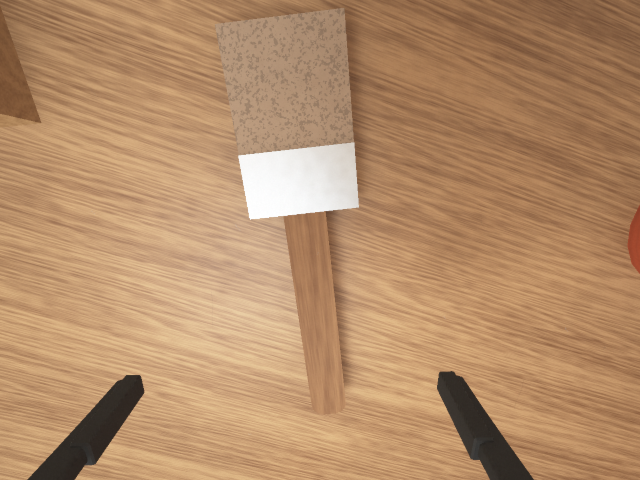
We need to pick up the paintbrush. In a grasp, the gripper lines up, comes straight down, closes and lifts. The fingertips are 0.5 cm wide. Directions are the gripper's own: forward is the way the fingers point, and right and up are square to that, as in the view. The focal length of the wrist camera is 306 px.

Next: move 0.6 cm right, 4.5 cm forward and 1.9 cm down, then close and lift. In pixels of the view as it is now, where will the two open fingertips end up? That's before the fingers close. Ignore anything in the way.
(209, 347) and (412, 345)

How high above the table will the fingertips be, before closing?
0.6 cm

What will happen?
It's held firmly, and lifts cleanly.
